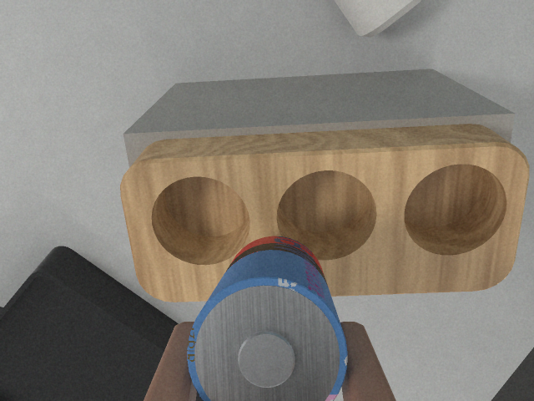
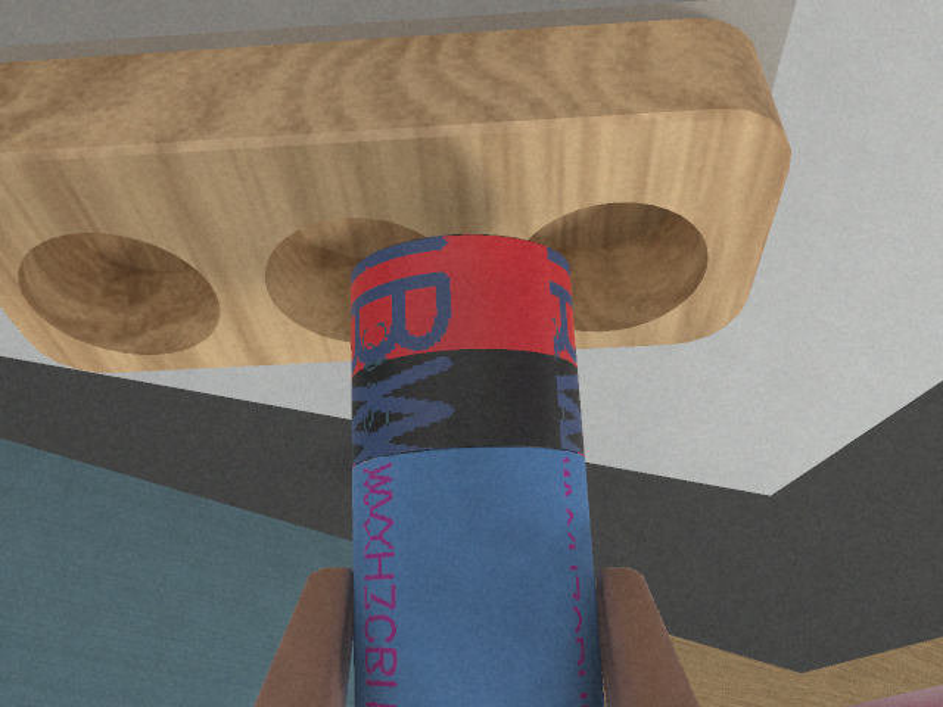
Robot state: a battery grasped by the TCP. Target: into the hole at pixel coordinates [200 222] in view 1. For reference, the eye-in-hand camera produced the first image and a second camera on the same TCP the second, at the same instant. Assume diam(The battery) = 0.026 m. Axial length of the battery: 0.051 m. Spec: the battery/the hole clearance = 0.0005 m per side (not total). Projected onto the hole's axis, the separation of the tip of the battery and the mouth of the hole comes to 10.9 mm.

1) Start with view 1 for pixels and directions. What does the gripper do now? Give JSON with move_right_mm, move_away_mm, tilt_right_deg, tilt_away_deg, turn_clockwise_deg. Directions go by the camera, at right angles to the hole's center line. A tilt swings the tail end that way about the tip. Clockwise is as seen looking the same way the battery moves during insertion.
{"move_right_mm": -22.4, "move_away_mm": -9.3, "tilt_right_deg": 5, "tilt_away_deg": 20, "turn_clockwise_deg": 0}
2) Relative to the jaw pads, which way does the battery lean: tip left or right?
Right
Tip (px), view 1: [275, 284]
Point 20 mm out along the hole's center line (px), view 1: [188, 260]
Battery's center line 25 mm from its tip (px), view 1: [272, 312]
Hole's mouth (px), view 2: [608, 273]
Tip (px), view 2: [460, 275]
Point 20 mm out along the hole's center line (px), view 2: [627, 393]
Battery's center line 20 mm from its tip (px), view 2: [467, 441]
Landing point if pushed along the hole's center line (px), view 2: [459, 209]
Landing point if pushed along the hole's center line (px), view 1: [275, 263]
